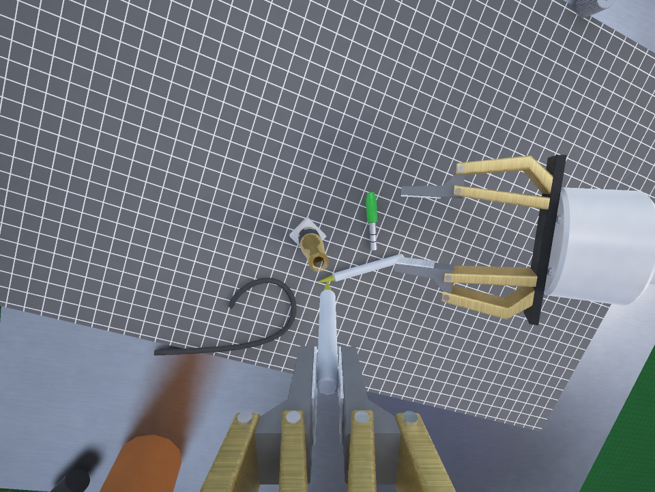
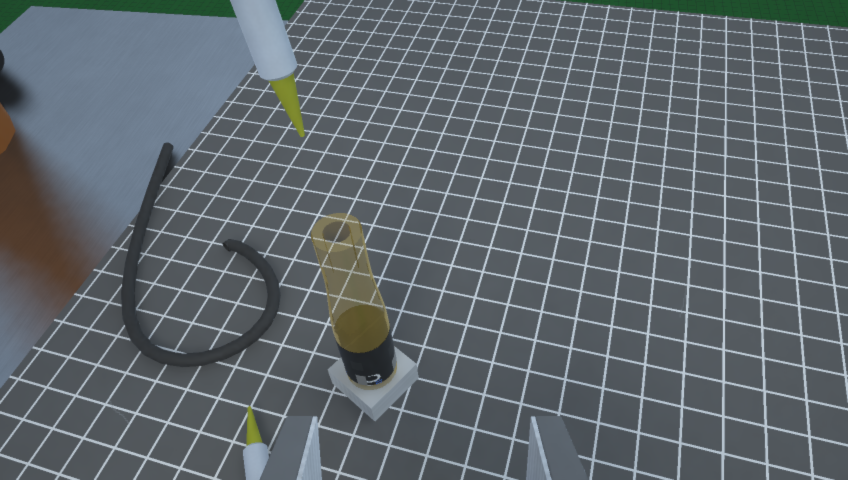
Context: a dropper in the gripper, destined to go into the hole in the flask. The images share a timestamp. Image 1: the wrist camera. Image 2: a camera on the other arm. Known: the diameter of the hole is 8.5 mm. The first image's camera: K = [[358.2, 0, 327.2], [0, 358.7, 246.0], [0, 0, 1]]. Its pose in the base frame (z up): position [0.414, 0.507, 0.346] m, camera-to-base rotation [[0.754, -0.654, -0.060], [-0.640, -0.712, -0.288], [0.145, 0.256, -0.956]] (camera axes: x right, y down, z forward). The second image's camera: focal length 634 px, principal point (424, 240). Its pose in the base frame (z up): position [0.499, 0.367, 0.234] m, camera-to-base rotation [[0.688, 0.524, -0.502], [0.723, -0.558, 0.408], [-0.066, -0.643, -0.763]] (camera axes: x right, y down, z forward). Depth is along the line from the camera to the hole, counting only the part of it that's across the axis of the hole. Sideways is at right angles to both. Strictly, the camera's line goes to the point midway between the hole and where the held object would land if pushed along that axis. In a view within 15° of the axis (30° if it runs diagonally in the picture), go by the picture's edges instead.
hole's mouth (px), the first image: (318, 262)
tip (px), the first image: (327, 282)
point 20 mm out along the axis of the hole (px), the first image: (322, 270)
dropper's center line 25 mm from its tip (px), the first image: (327, 302)
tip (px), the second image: (302, 135)
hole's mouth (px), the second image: (336, 231)
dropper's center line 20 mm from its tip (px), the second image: (275, 62)
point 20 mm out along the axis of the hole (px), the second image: (323, 184)
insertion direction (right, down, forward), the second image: [0.07, 0.64, 0.76]
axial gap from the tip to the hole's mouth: 38.4 mm
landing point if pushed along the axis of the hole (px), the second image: (330, 235)
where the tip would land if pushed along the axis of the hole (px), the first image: (320, 264)
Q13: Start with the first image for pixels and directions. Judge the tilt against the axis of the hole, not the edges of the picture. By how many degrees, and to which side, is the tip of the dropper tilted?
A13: 10° to the right
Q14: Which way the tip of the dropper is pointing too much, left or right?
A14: It points too much to the right.
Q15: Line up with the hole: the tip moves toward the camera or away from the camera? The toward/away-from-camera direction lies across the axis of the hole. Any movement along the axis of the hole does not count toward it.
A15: toward
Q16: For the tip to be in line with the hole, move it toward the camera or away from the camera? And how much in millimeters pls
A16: 2.1 mm toward
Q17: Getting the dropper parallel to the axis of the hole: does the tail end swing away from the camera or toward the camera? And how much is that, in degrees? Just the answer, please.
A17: 3 degrees toward
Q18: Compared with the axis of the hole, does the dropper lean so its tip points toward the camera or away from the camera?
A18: toward
